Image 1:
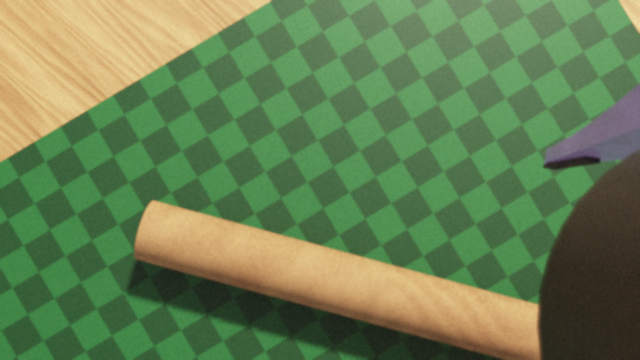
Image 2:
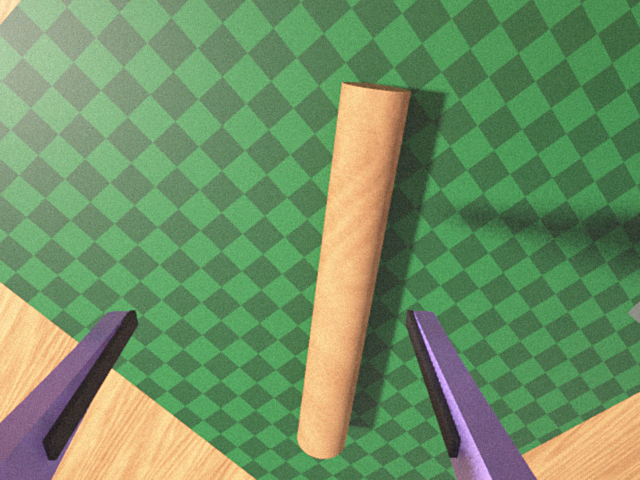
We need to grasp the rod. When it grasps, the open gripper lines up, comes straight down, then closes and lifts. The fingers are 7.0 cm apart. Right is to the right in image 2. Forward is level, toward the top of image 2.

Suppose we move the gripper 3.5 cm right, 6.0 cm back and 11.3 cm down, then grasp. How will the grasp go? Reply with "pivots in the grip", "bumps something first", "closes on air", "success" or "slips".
success

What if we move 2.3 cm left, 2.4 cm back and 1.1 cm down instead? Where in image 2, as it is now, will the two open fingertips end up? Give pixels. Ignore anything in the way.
(87, 364) and (317, 364)
